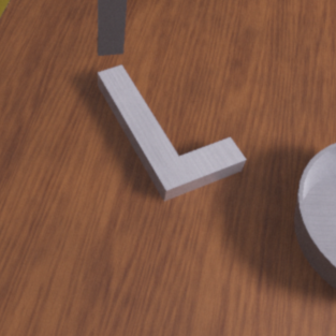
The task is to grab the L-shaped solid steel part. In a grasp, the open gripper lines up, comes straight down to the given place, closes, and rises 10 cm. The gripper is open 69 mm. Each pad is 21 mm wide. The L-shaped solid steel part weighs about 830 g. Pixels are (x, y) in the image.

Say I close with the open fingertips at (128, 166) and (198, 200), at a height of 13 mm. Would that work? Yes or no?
No
